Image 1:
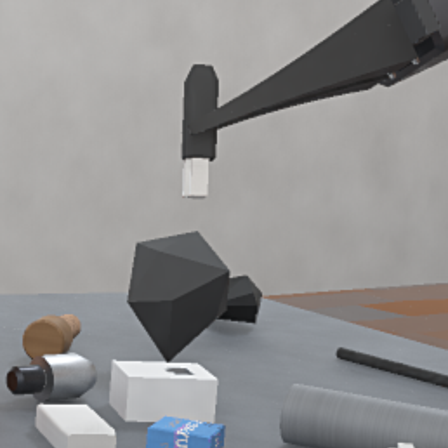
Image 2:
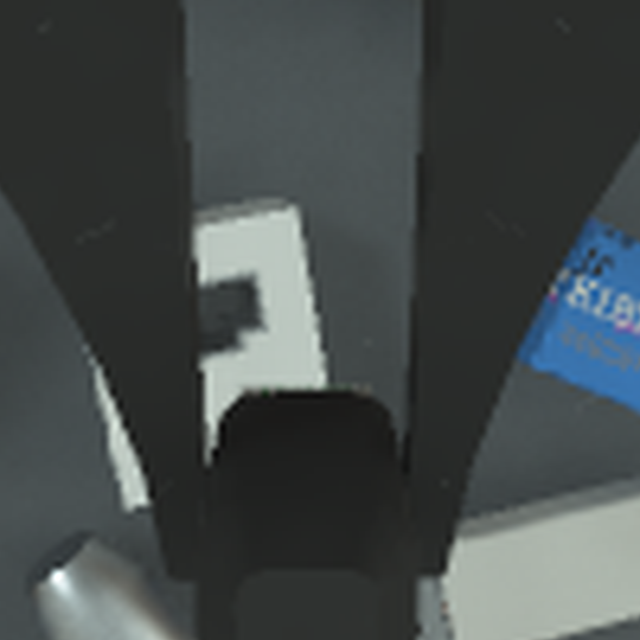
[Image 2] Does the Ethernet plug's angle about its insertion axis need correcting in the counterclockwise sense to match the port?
Yes.
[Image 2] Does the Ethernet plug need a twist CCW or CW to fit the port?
It needs a 9° twist CCW.
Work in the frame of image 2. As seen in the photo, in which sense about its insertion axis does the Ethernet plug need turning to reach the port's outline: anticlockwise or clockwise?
anticlockwise
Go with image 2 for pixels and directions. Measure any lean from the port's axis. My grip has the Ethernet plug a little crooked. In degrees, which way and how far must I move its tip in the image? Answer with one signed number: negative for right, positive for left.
11°
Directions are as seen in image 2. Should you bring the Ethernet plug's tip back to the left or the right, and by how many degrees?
The left, 11°
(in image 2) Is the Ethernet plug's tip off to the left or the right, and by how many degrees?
The right, 11°
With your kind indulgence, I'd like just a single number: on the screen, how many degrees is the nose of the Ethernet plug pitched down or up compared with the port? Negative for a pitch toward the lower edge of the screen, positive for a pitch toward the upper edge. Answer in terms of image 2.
+2°
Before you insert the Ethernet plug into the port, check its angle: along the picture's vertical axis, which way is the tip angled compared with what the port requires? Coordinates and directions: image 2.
Up
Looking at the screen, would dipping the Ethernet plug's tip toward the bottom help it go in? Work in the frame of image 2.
Yes
